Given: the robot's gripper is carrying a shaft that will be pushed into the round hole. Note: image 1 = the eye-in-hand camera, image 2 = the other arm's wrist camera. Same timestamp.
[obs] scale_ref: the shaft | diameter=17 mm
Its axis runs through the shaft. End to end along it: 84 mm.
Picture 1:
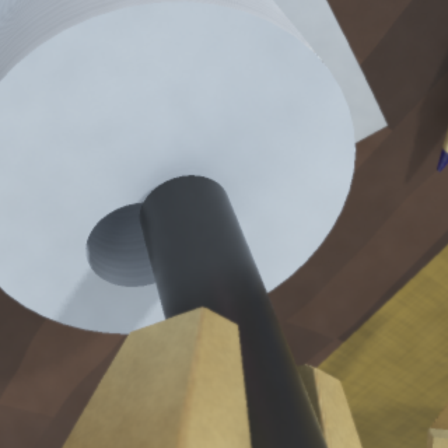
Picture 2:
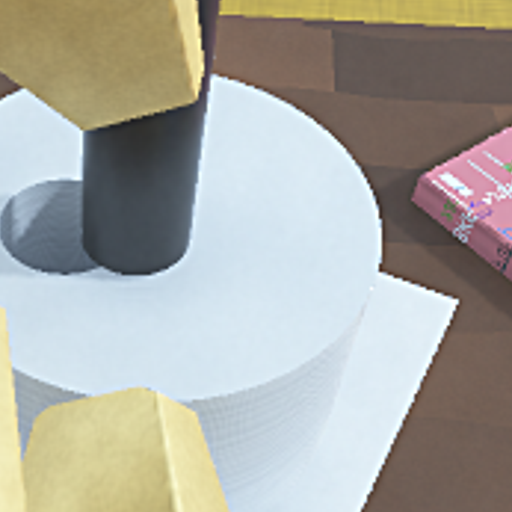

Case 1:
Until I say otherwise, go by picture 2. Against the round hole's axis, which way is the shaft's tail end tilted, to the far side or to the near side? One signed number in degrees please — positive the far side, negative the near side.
-0.9

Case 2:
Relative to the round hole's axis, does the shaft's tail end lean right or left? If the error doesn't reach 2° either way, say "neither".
neither

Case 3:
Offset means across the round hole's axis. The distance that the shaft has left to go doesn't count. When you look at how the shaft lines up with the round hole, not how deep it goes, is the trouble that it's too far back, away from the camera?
No

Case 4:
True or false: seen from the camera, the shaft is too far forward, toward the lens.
True
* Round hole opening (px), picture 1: (140, 246)
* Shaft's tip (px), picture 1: (185, 212)
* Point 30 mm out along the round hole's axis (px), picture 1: (168, 362)
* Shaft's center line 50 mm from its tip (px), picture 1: (257, 432)
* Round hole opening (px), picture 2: (64, 225)
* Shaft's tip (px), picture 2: (135, 234)
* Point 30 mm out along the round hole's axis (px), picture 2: (66, 70)
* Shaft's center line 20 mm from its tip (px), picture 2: (142, 136)
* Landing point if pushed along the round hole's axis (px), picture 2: (134, 240)
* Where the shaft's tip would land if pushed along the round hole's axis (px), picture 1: (183, 208)

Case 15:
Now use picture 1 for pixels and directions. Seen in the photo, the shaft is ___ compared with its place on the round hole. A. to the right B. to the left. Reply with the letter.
A

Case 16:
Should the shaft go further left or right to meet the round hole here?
left
